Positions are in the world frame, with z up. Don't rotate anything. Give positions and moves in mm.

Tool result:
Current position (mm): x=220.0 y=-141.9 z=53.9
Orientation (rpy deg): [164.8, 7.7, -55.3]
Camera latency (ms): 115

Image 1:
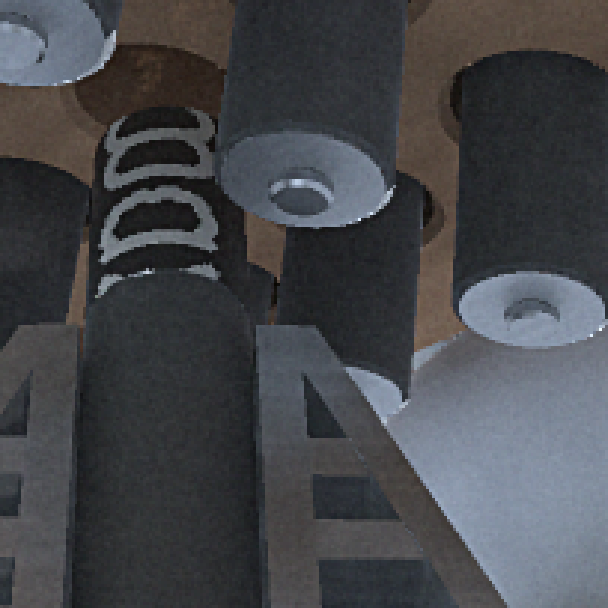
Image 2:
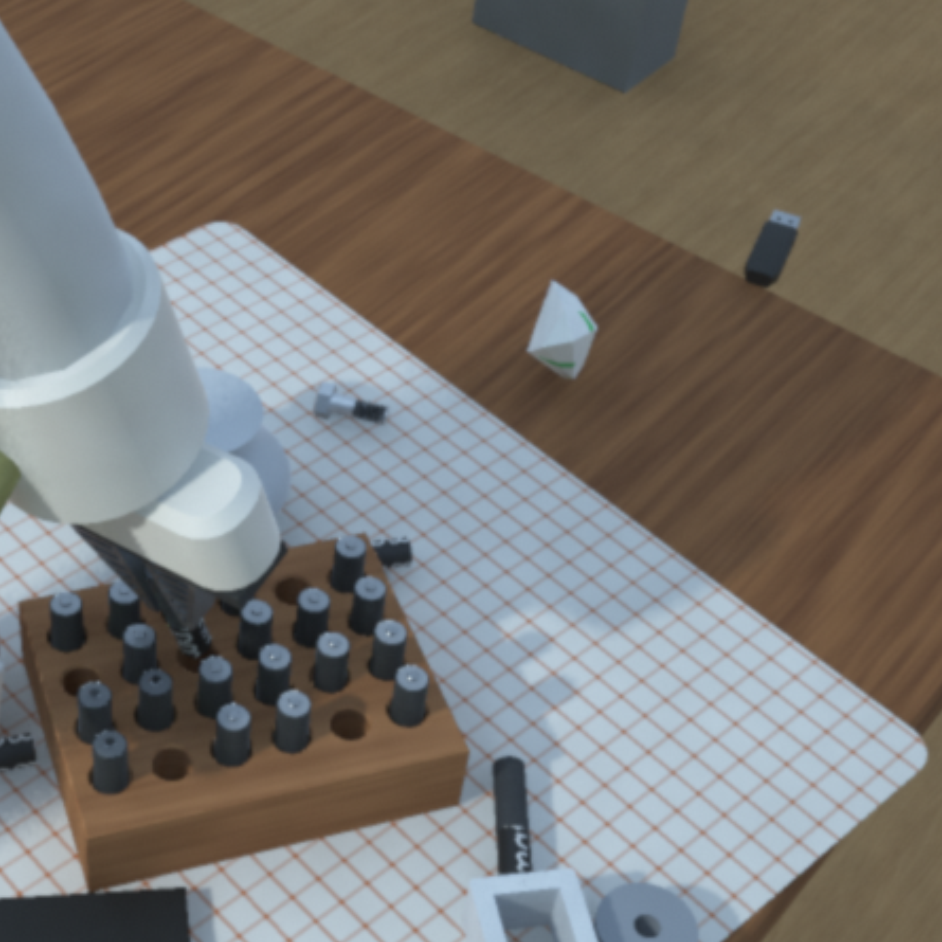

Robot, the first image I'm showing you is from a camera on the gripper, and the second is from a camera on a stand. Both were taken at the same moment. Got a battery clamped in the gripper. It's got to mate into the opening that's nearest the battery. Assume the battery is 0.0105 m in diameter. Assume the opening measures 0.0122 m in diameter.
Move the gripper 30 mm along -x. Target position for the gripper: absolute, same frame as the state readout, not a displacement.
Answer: x=190.0 y=-141.9 z=53.9
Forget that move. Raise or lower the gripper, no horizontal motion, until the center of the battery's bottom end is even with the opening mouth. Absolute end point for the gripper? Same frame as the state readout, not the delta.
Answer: x=220.0 y=-141.9 z=49.8
